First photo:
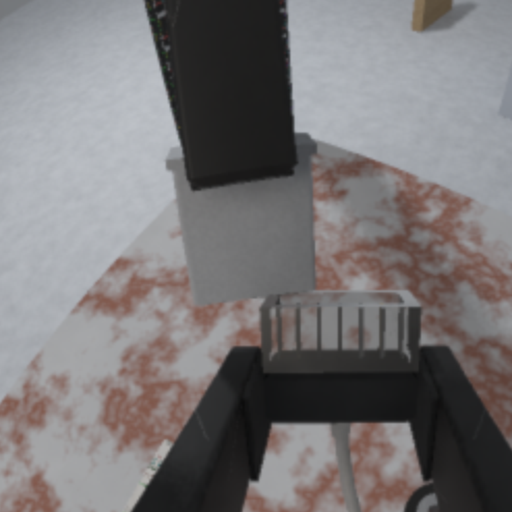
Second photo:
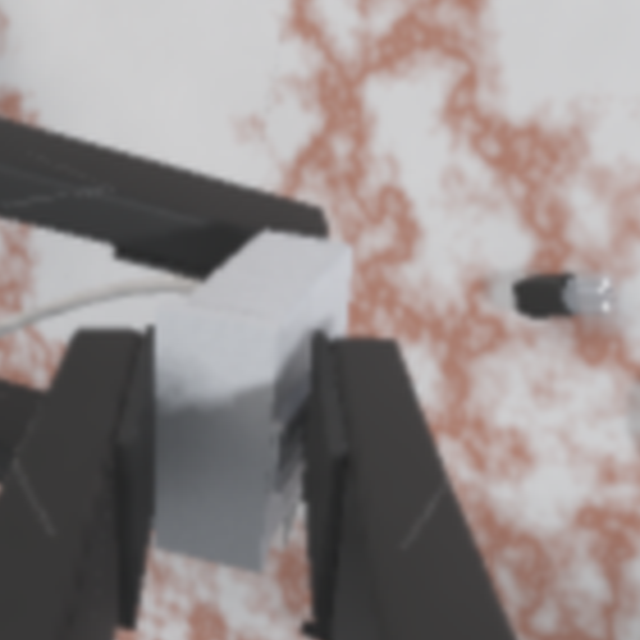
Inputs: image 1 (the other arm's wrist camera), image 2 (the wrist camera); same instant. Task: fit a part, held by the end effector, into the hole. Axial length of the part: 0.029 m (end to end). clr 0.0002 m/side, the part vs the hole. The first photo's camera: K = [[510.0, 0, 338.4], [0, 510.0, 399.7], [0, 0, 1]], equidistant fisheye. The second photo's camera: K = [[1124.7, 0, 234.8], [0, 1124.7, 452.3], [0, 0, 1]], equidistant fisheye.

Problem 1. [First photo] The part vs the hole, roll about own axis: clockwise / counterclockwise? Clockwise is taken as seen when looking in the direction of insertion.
Counterclockwise
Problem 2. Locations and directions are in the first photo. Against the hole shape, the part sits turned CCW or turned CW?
CCW
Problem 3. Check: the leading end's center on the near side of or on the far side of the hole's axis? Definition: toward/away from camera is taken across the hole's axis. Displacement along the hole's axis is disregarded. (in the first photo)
Far side
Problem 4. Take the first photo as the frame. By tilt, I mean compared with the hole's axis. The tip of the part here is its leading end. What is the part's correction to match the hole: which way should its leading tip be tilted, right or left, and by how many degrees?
Left, 2 degrees
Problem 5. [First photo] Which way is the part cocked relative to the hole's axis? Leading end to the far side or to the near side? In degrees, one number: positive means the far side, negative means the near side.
18
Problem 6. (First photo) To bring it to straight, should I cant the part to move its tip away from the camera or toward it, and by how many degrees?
Tip toward the camera, 18°
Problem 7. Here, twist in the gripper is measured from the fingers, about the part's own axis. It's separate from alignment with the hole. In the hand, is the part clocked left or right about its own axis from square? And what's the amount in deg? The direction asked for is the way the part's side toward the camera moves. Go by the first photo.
Left, 1 degree
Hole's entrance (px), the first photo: (340, 297)
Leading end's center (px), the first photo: (253, 286)
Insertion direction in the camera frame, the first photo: [0.01, 0.92, 0.39]
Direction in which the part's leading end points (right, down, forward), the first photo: [0.01, 0.76, 0.65]
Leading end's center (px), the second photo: (299, 336)
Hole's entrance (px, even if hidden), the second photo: (249, 445)
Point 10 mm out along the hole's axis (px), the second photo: (246, 491)
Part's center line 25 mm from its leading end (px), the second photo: (225, 428)
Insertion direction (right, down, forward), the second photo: [0.04, -0.53, 0.84]
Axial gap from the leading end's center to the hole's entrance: 2 mm
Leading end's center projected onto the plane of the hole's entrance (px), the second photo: (298, 327)
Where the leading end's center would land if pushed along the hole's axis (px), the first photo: (254, 297)
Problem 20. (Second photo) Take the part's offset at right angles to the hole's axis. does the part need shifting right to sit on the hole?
no
